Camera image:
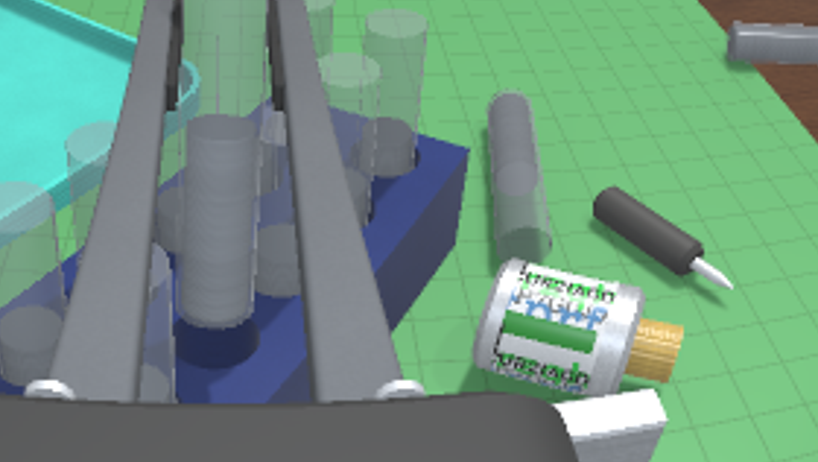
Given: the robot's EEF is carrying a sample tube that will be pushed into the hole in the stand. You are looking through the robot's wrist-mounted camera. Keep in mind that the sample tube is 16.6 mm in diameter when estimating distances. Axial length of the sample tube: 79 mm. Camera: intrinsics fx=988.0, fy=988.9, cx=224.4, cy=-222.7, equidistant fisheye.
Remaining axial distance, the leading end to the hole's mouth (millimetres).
11 mm
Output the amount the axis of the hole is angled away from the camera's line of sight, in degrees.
43 degrees
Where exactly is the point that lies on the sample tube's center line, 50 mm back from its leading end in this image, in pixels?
[222, 100]
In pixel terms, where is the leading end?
[214, 310]
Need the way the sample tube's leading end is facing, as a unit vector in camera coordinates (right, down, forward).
[-0.04, 1.00, 0.04]
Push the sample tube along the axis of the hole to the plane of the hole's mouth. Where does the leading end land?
[214, 342]
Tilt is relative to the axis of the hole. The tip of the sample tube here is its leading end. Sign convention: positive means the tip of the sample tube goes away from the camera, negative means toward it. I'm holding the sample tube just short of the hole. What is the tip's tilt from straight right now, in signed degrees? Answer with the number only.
-12
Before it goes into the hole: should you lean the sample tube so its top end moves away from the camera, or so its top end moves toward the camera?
toward
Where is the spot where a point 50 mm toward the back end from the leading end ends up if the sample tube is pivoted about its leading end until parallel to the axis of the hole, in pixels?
[212, 125]
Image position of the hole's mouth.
[214, 337]
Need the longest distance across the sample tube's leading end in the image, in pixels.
69 px
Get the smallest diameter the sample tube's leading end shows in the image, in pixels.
36 px
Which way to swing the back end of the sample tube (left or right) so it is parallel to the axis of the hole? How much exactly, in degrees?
left, 2 degrees
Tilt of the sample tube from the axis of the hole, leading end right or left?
left
